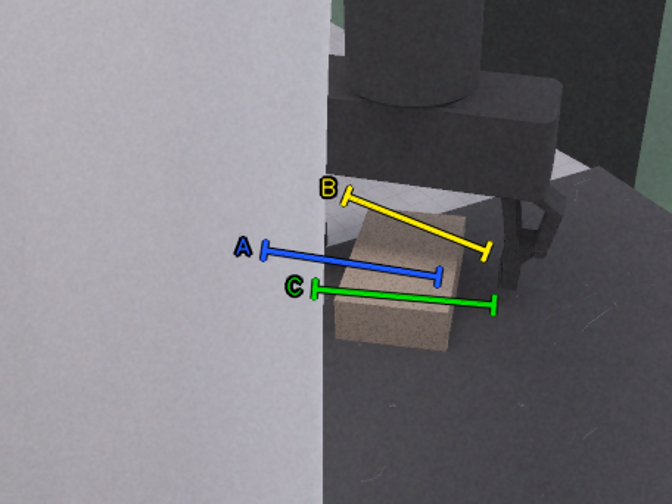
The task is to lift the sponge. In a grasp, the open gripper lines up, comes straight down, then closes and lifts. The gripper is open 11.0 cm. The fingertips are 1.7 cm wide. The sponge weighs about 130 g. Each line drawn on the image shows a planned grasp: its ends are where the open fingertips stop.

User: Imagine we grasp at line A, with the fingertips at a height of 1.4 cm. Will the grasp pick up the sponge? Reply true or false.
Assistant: false
